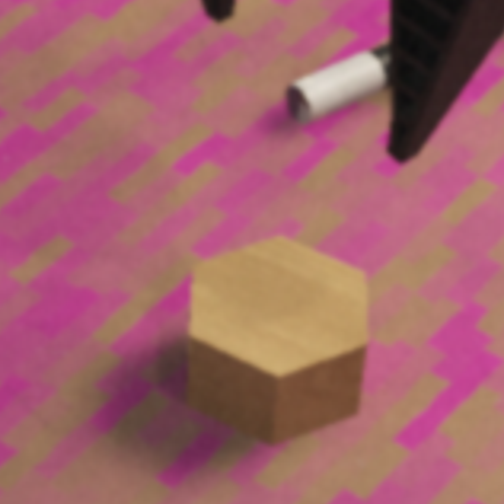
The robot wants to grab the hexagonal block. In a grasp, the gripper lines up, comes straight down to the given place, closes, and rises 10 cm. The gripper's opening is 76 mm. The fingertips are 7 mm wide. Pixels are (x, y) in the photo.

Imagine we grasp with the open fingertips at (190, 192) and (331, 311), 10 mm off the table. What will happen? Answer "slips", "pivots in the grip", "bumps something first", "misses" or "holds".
bumps something first
